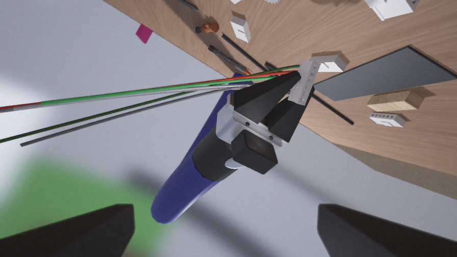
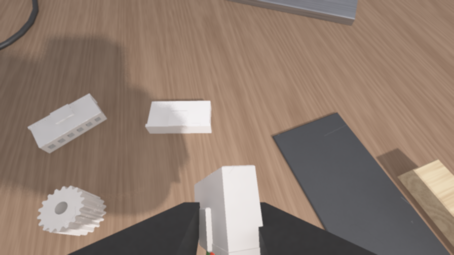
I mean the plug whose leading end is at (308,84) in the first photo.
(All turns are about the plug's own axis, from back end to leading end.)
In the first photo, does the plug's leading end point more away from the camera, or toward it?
toward
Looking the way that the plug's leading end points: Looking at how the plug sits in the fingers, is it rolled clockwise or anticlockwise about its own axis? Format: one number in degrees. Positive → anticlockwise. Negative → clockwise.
-18
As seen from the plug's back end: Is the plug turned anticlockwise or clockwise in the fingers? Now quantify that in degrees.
18° clockwise
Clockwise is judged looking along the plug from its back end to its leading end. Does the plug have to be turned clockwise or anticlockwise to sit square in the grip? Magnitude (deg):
18° anticlockwise
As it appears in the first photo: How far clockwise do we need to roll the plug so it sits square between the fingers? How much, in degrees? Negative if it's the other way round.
18
